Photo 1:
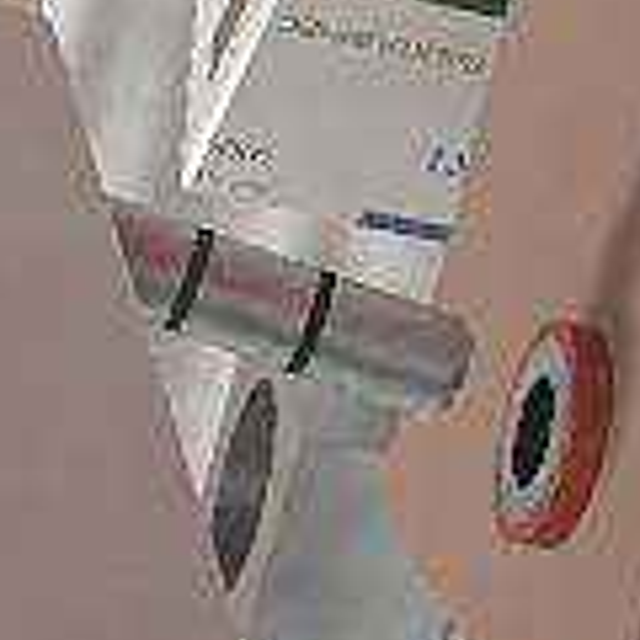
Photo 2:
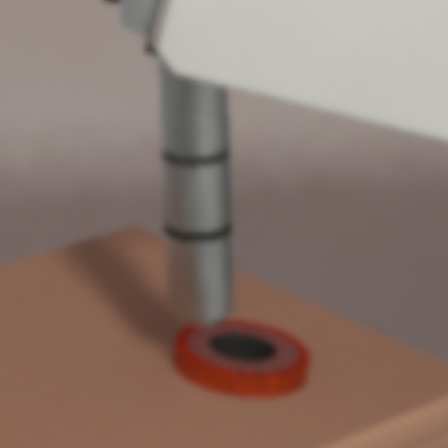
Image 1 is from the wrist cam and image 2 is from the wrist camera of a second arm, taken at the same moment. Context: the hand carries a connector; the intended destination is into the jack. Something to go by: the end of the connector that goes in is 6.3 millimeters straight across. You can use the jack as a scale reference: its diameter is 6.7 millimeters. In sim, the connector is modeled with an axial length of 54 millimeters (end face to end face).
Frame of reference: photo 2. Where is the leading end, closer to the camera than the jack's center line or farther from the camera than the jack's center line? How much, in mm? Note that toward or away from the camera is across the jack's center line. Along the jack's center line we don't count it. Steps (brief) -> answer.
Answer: Photo 2: leading end at (201, 317), jack at (242, 347)
Photo 1: leading end at (459, 373), jack at (534, 431)
Let g be the gap along the axis, d the offset away from photo 2's camera, and s the offset to the right in photo 2
s ≈ -4.2 mm
In photo 2 it looks 2.2 mm out along the axis: 0.92 g + 0.4 d = 2.2
In photo 1 it looks 5.0 mm out along the axis: 0.95 g - 0.28 d - 0.13 s = 5.0
Solving: g = 3.8 mm, d = -3.1 mm
So: 3.1 mm closer
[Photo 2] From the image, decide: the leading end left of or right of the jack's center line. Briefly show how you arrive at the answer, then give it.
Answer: Leading end at (201, 317), jack at (242, 347)
Gap along the axis ≈ 3.8 mm
Pushed straight in, it lands at (196, 354)
Its miss has a component of 44.4 px left
Scale that way ≈ 10.47 px/mm
Offset = 44.4 / 10.47 = 4.2 mm
So: left
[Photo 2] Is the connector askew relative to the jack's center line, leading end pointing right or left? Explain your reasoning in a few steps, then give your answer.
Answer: Leading end at (201, 317)
20 mm back along its center line: (194, 119)
If it were straight, that would be at (228, 120)
The difference has a component of 33.8 px left
At about 10.8 px/mm, that's 33.8 / 10.8 = 3.1 mm
Its back end leans asin(3.1 / 20) = 9° that way, so its leading end points right
So: right
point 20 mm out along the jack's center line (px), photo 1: (198, 366)
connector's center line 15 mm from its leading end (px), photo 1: (219, 291)
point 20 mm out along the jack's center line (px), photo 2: (270, 153)
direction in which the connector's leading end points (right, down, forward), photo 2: [0.04, 0.95, 0.32]
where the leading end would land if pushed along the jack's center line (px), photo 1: (519, 384)
